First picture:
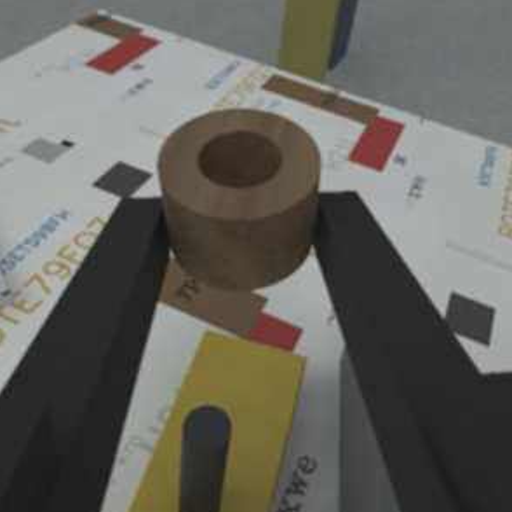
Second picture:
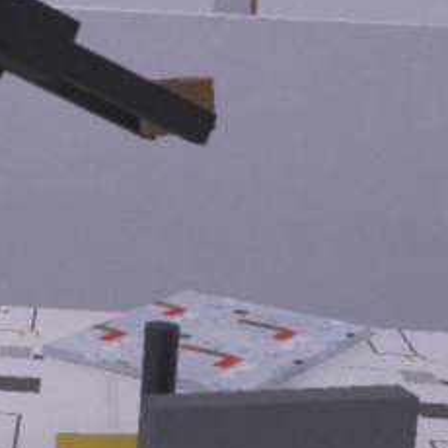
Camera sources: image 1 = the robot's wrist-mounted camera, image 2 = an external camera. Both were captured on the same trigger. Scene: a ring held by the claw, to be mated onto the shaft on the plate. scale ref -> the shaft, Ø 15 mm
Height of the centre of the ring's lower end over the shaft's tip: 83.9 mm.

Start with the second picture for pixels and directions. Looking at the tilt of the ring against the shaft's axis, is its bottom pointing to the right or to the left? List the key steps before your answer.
Bottom at (178, 131)
20 mm back along its center line: (175, 83)
If it were straight, that would be at (181, 83)
The difference has a component of 6.2 px to the left
At about 2.45 px/mm, that's 6.2 / 2.45 = 2.5 mm
Its back end leans asin(2.5 / 20) = 7° that way, so its bottom points to the right
Answer: Right
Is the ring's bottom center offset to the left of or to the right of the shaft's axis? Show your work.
Bottom at (178, 131), shaft at (162, 325)
Gap along the axis ≈ 83.9 mm
Pushed straight on, it lands at (165, 327)
Its miss has a component of 2.8 px to the right
Scale that way ≈ 2.37 px/mm
Offset = 2.8 / 2.37 = 1.2 mm
Answer: Right
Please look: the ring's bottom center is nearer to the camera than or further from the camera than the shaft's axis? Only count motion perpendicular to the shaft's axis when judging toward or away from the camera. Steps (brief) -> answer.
The second picture: bottom at (178, 131), shaft at (162, 325)
The first picture: bottom at (242, 232), shaft at (207, 427)
Let g be the gap along the axis, d the offset away from the second picture's camera, and s the offset to the right in the second picture
s ≈ 1.2 mm
In the second picture it looks 80.0 mm out along the axis: 0.96 g + 0.26 d = 80.0
In the first picture it looks 3.4 mm across the axis (right is positive): -0.89 d + 0.45 s = 3.4
Solving: g = 84.2 mm, d = -3.2 mm
Answer: Nearer
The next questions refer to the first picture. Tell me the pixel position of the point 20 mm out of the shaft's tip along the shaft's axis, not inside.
(210, 391)
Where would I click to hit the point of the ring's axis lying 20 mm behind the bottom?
(240, 163)
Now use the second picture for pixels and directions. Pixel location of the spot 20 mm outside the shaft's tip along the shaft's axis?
(165, 279)
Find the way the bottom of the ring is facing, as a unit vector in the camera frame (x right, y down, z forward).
[0.08, 0.99, 0.12]
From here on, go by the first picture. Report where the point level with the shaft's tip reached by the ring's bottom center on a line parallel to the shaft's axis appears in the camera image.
(218, 429)
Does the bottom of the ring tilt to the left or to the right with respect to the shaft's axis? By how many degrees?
Right, 6°
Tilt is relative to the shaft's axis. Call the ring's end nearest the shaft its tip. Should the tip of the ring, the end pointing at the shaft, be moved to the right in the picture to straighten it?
No
